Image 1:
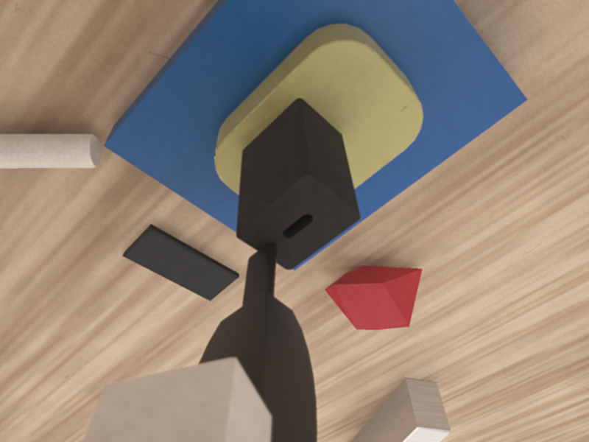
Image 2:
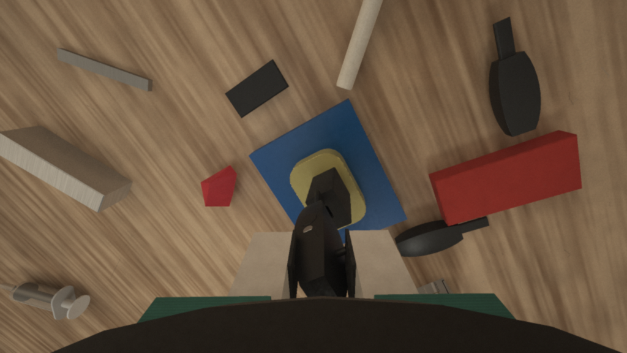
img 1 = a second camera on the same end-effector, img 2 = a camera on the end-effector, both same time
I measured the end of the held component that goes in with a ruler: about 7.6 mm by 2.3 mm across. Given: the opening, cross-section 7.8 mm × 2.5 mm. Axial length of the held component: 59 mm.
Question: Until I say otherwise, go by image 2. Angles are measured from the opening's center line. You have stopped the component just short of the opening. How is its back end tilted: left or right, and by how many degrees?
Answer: Right, 5°

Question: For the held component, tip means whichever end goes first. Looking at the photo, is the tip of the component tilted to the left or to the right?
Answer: To the left.

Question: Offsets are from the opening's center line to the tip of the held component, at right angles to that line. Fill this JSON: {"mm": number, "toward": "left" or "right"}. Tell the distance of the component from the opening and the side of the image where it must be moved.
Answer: {"mm": 5.5, "toward": "right"}

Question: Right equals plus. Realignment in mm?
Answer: 5.5 mm

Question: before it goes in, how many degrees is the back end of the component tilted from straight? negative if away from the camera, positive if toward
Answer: +2°

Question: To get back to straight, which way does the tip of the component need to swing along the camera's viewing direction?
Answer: Toward the camera

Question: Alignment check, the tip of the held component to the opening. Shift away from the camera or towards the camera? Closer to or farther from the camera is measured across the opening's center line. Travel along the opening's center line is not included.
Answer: away

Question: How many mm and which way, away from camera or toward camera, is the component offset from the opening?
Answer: 8.3 mm toward the camera.

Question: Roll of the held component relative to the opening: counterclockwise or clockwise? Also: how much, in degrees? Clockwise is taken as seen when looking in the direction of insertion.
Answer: 2° clockwise

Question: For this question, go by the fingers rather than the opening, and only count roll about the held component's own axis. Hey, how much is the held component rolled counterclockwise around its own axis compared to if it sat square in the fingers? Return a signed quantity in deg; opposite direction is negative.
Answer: 25
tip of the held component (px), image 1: [262, 252]
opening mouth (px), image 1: [297, 226]
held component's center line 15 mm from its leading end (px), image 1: [257, 305]
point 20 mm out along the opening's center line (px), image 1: [303, 305]
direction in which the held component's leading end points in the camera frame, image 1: [0.00, -0.58, 0.81]
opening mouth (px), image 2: [328, 212]
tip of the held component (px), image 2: [319, 195]
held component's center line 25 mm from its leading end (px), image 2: [320, 223]
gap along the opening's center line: 0.3 mm
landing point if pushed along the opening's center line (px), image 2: [319, 195]
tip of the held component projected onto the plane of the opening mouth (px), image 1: [262, 251]

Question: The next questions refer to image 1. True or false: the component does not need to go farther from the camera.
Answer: True

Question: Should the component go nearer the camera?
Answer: Yes
